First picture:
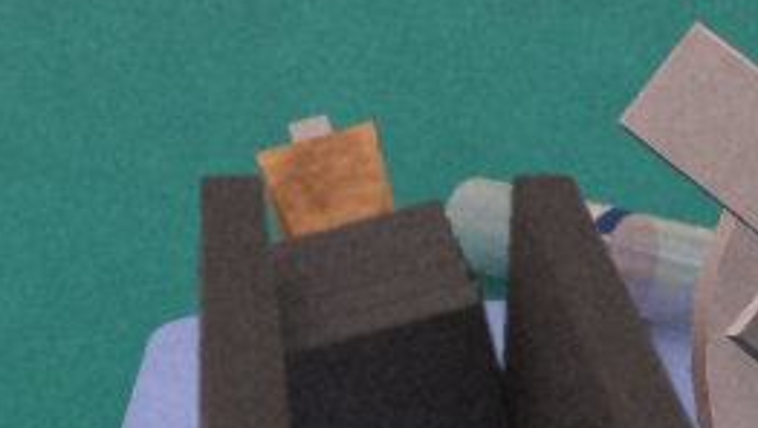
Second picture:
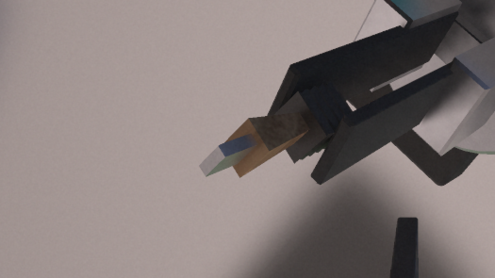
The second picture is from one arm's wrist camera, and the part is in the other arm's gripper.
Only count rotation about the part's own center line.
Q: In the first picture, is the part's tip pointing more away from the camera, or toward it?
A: away
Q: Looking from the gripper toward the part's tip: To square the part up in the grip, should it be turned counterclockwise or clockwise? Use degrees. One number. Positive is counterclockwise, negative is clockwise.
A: -15.3
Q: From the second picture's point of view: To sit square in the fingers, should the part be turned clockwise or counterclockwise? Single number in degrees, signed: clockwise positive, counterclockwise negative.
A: -15.3
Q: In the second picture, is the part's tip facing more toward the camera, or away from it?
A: toward
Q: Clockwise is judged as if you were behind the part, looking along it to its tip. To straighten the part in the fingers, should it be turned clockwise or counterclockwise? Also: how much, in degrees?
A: clockwise, 15.3°
